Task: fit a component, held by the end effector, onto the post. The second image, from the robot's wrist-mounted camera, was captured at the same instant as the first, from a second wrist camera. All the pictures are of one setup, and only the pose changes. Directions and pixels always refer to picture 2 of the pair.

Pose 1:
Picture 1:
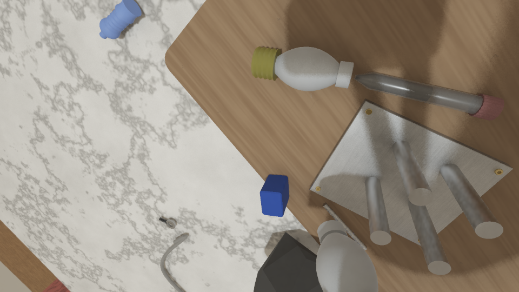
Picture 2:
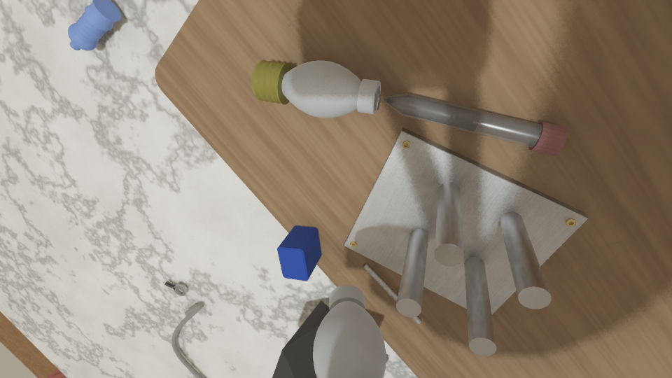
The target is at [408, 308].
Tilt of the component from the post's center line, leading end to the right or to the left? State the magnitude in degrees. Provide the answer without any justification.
17° left
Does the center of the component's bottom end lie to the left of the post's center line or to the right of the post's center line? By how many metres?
0.0279 m left
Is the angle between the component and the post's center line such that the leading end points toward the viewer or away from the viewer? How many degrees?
4° away
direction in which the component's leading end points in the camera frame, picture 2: [0.00, -0.43, 0.90]

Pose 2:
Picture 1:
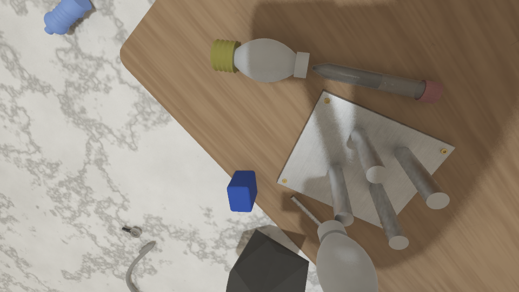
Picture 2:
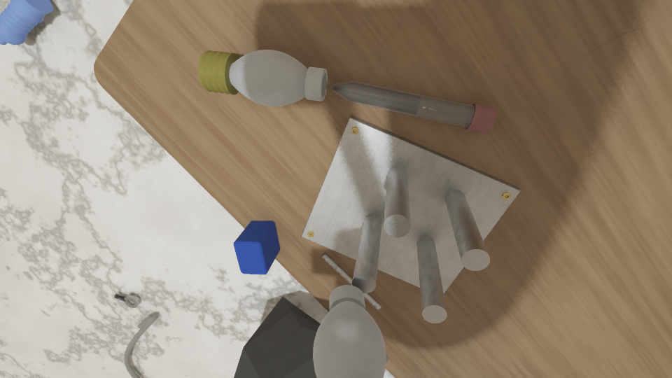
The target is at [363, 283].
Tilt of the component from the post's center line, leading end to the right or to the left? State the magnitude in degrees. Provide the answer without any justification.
10° left
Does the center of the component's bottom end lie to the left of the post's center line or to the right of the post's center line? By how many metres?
0.0067 m left
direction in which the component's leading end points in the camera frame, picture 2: [0.00, -0.43, 0.90]

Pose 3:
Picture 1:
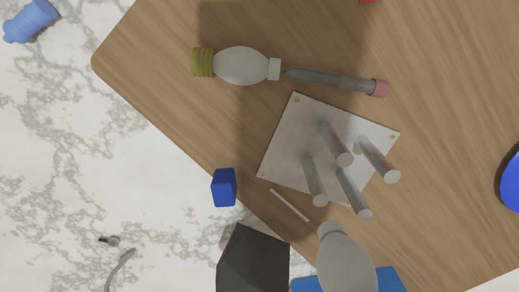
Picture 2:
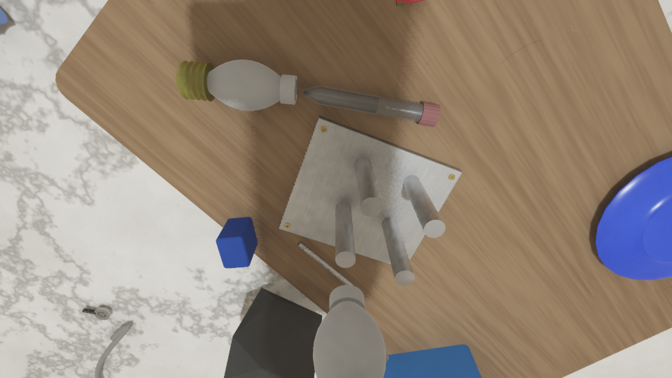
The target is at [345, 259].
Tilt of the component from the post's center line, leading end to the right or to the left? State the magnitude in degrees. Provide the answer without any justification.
0°
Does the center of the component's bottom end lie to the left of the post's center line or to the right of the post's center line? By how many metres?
0.0002 m left
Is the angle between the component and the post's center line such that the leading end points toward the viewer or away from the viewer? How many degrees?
0°
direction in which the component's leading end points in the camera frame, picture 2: [0.00, -0.43, 0.90]
